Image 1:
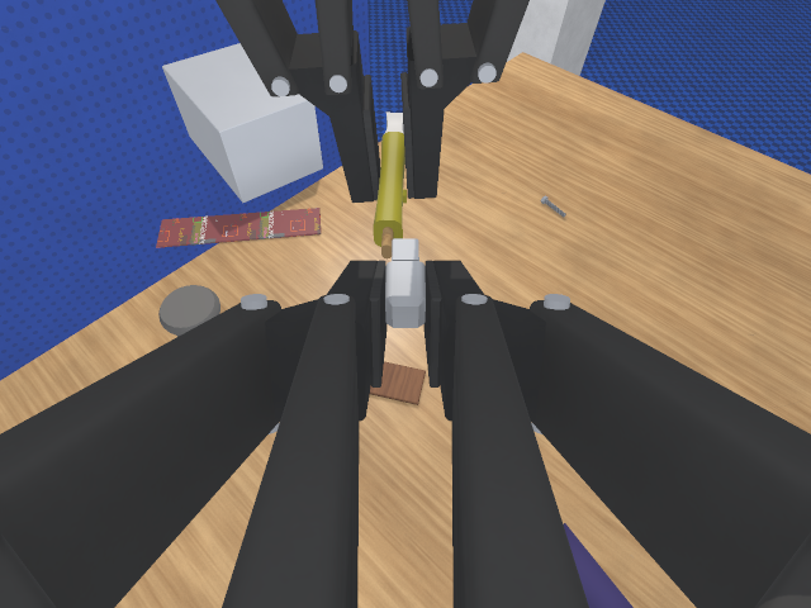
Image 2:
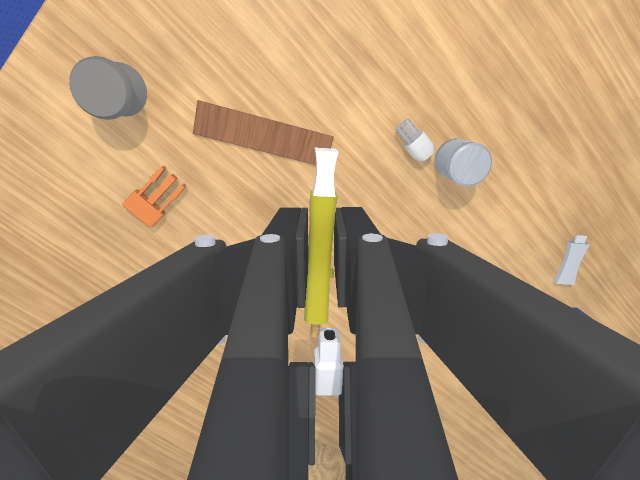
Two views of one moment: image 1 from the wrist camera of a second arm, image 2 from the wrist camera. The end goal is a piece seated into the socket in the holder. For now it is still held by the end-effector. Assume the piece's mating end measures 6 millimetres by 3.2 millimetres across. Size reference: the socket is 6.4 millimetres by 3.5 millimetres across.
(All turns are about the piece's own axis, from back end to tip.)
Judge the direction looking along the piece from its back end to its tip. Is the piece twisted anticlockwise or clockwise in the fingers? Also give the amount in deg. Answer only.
Anticlockwise, 3 degrees
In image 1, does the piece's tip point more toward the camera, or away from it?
Toward
